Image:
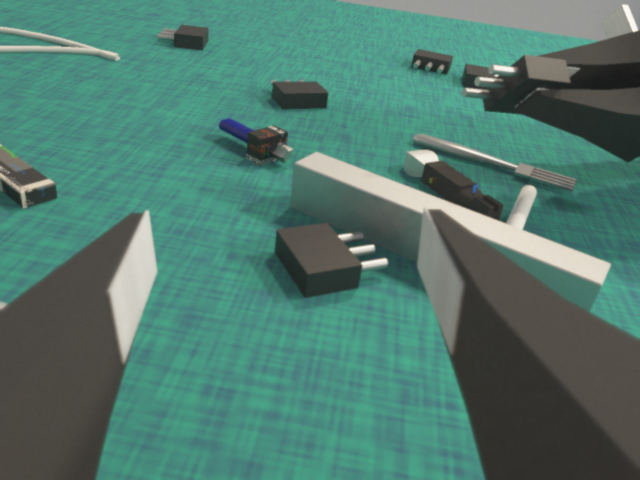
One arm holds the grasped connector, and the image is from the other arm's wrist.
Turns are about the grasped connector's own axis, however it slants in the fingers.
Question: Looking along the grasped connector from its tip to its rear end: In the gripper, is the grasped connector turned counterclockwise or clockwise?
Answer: Clockwise
